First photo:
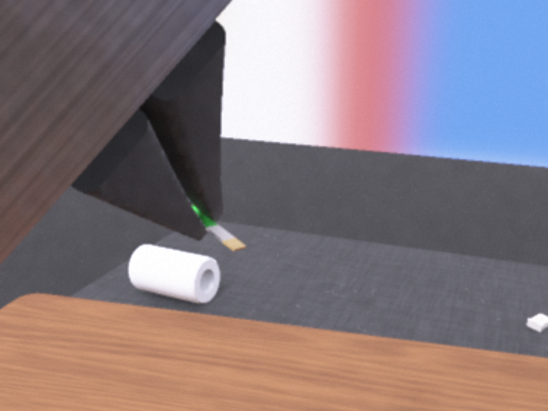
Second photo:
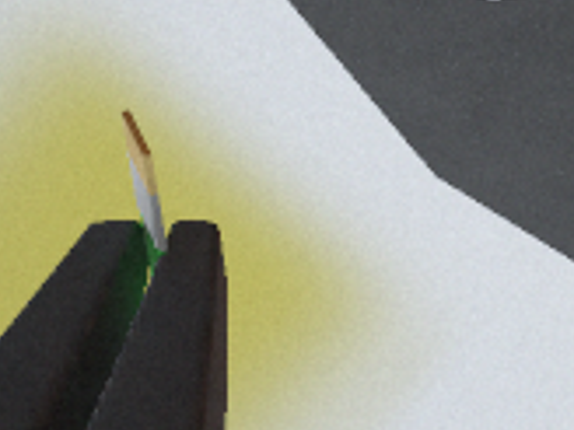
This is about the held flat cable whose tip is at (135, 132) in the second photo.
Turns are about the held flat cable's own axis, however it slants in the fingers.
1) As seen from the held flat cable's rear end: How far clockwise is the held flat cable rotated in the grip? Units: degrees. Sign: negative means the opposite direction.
28.3
